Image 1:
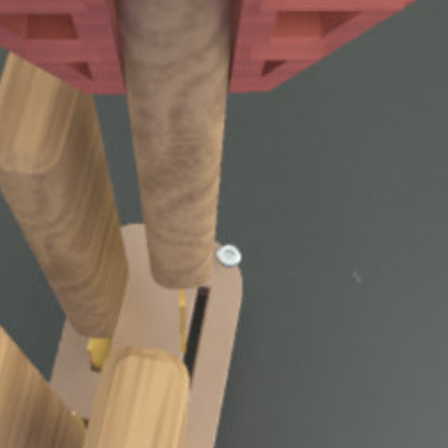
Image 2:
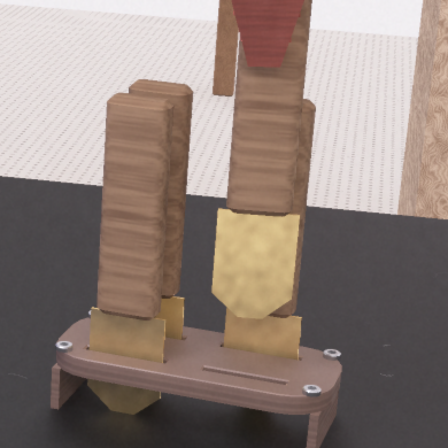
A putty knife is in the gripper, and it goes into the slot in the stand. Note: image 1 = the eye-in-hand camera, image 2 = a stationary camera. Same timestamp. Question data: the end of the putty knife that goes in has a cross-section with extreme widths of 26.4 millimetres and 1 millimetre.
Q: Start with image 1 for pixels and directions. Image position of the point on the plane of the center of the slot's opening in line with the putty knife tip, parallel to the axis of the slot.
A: (182, 335)
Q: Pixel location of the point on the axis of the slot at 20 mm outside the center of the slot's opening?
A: (194, 308)
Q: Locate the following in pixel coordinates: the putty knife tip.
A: (181, 309)
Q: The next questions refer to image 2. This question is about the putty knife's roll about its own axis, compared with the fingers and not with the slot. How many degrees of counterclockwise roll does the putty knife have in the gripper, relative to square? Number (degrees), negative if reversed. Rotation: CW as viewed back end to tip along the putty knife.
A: 0
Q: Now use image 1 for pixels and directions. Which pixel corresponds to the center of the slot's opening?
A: (193, 335)
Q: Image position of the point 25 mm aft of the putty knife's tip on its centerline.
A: (180, 265)
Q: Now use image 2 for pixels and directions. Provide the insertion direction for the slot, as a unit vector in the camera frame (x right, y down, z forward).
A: [-0.05, 0.93, 0.35]
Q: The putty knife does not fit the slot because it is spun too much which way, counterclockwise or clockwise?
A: counterclockwise
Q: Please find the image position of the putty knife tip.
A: (249, 317)
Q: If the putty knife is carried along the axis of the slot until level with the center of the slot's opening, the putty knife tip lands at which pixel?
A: (245, 371)
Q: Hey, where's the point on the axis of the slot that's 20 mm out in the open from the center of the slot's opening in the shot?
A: (249, 319)
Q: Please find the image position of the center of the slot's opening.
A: (244, 374)
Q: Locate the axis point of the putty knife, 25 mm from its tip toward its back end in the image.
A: (255, 246)
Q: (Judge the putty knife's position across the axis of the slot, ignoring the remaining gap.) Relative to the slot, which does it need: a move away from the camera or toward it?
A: toward
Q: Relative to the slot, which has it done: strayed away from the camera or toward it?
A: away
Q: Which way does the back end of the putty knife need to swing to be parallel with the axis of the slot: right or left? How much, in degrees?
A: 0°
